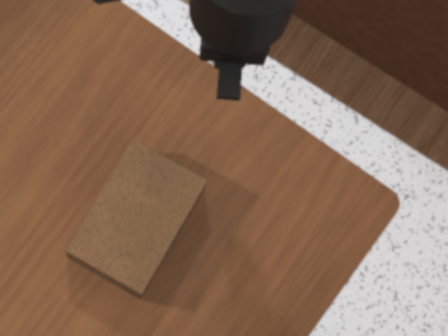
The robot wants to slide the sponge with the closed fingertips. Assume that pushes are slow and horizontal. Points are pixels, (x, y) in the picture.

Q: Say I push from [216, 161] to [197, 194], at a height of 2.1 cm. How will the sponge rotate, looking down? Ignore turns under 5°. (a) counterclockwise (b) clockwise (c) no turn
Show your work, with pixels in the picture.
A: In the picture, it goes mostly down.
The center of mass is at [136, 219].
The push's line passes right of the center of mass.
Pushing down, right of the center of mass, turns it clockwise.
Answer: b
